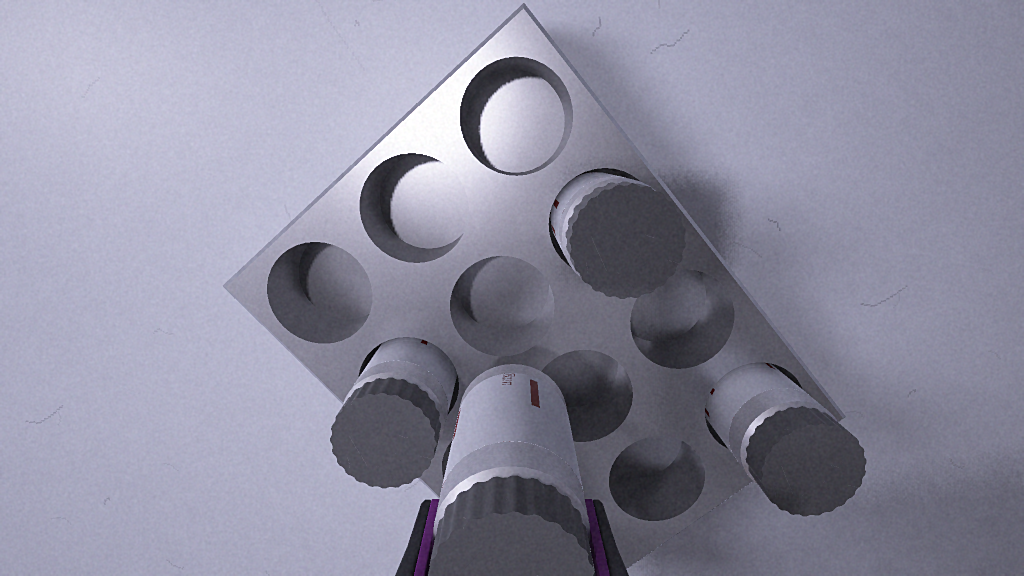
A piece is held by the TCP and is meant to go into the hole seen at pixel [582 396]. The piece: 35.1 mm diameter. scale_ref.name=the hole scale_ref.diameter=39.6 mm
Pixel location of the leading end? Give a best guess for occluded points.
(513, 411)
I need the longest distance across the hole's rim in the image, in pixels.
100 px
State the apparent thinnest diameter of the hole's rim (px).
91 px
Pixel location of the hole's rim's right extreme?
(632, 389)
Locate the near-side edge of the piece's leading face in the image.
(505, 368)
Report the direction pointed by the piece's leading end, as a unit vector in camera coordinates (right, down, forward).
[0.01, -0.24, 0.97]
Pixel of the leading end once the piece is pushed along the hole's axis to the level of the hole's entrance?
(512, 372)
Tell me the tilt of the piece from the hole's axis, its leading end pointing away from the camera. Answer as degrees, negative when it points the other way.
0
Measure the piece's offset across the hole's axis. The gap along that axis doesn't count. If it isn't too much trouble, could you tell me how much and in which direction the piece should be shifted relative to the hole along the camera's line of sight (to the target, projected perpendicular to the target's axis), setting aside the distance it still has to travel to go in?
14.5 mm away from the camera
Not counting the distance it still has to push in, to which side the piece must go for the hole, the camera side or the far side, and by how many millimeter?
To the far side, 14.5 mm.
